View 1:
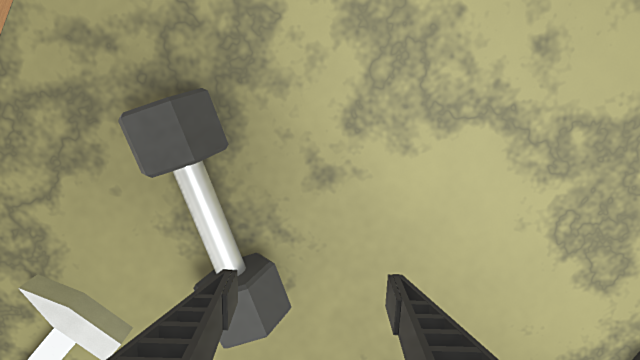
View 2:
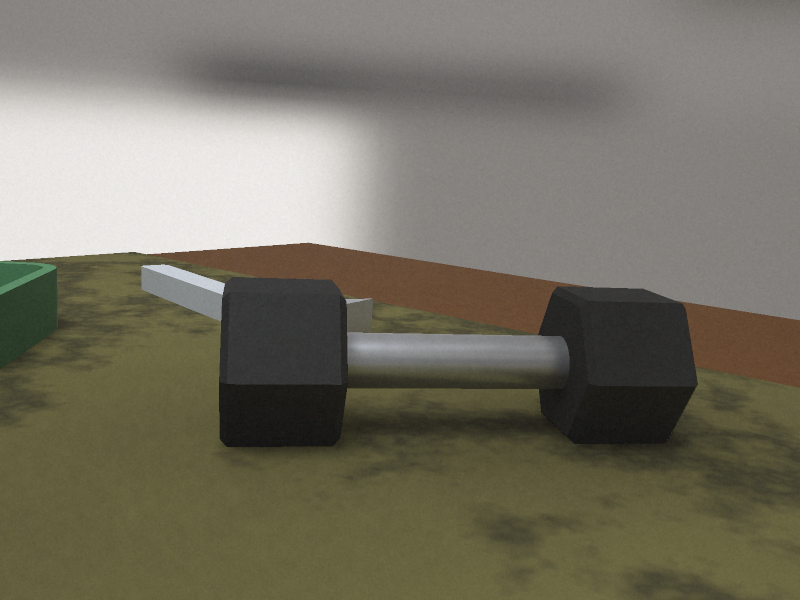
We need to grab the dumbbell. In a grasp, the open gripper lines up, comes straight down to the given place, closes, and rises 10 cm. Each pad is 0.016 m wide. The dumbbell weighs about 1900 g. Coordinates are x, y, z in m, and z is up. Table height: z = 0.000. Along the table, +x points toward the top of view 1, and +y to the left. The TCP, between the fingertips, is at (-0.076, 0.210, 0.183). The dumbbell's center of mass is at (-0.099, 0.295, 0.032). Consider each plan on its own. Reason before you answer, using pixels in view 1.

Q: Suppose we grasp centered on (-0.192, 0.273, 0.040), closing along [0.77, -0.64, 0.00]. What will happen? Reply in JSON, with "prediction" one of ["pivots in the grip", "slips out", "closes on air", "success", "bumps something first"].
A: Open fingertips: (217, 352) and (264, 299)
Their height above the table: 0.040 m
Way in: a finger hits the dumbbell at (254, 308).
Answer: {"prediction": "bumps something first"}

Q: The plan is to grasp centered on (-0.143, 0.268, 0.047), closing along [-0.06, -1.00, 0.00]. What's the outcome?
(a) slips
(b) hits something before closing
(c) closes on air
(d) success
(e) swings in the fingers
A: Open fingertips: (202, 276) and (284, 280)
Their height above the table: 0.047 m
Way in: clear.
The fingers overlap it by 0.017 m from their tips.
They meet a corner or a slope.
That's too steep for friction to hold.
Answer: a
